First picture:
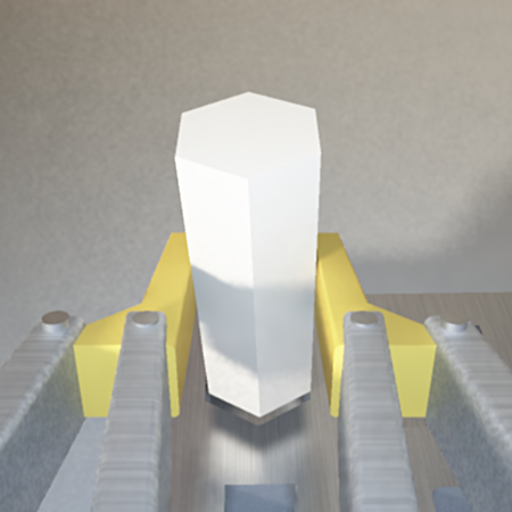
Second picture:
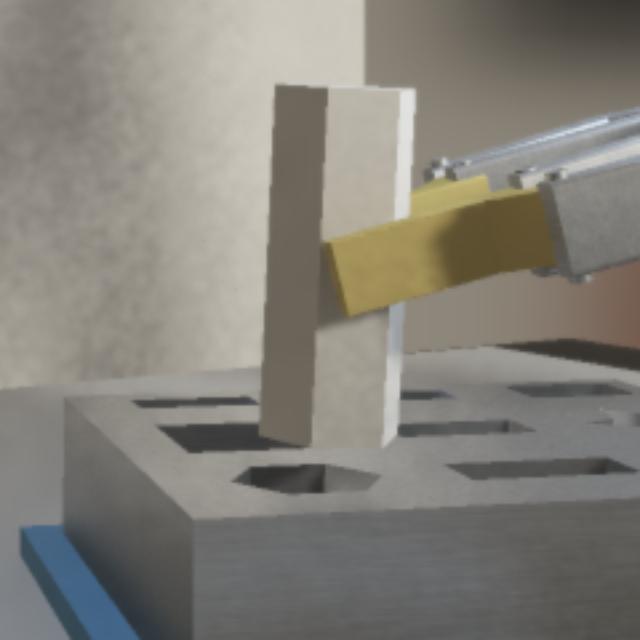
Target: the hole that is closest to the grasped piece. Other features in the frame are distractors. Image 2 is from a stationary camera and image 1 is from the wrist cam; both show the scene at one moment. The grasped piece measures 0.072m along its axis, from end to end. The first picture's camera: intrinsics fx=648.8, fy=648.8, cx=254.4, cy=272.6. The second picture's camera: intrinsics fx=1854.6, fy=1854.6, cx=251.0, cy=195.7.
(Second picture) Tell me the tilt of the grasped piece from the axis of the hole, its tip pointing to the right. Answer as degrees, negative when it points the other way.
-1.9

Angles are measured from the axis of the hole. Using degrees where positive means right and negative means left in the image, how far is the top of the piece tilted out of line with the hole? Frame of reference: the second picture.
1.9°

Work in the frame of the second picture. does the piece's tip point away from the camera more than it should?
yes

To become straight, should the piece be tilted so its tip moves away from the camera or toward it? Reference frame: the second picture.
It should be tilted so its tip moves toward the camera.

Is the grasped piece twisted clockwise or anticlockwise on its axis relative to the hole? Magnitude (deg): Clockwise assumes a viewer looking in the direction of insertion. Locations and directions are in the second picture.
1.2 degrees clockwise

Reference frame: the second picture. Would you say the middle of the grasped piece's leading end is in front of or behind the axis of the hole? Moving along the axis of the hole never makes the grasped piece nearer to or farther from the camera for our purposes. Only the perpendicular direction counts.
behind

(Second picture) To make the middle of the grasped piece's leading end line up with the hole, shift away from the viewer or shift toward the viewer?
toward
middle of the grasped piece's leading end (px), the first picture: [259, 368]
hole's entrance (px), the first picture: [257, 375]
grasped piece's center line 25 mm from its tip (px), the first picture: [256, 303]
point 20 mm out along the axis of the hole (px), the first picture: [257, 326]
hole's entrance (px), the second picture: [307, 478]
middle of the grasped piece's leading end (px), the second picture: [328, 434]
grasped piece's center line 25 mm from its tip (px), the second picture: [334, 314]
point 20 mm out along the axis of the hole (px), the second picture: [308, 381]
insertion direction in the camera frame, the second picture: [-0.01, 1.00, 0.05]
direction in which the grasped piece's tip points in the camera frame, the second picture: [-0.04, 1.00, 0.08]
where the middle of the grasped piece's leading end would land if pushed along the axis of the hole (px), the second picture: [328, 477]
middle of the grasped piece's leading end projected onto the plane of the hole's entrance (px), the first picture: [259, 388]

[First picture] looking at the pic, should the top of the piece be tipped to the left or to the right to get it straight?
right

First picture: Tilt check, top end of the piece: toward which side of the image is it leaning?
Left

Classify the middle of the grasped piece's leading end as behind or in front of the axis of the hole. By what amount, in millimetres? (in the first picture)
4.6 mm in front

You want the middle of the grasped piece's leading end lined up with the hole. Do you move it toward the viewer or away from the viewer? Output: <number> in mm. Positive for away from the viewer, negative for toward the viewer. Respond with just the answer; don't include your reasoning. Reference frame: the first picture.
4.6
